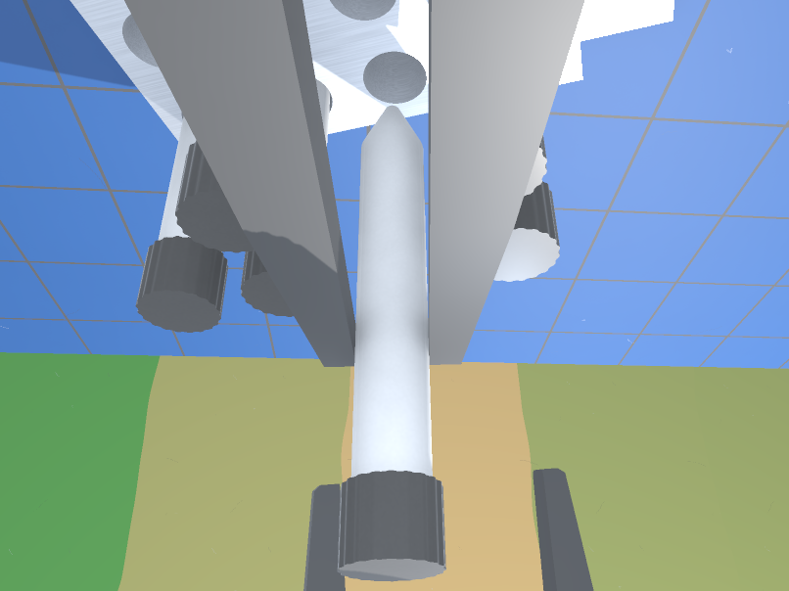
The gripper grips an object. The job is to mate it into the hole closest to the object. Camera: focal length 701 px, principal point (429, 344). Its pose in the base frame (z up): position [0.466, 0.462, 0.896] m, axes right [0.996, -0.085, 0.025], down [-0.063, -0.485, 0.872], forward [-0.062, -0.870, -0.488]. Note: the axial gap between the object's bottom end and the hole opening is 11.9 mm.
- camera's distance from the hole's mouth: 19.6 cm
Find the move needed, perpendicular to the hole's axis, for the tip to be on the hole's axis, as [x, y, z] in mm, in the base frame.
[0.7, 0.1, 0.0]
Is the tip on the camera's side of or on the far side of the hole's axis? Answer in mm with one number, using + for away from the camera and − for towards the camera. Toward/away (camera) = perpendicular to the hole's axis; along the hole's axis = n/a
+0.2
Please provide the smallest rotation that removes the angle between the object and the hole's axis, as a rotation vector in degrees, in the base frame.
[0, 0, 0]
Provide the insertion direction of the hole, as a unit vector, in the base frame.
[0.00, 0.00, -1.00]
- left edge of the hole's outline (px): (363, 77)
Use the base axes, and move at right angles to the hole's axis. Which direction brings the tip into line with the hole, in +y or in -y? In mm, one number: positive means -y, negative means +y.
-0.1
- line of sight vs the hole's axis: 40°
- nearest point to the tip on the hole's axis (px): (395, 110)
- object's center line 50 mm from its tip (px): (392, 273)
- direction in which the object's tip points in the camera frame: [-0.03, -0.87, 0.49]
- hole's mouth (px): (394, 78)
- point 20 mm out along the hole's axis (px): (395, 133)
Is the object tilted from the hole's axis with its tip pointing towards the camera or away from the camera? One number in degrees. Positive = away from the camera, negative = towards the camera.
0
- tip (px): (392, 111)
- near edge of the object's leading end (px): (392, 105)
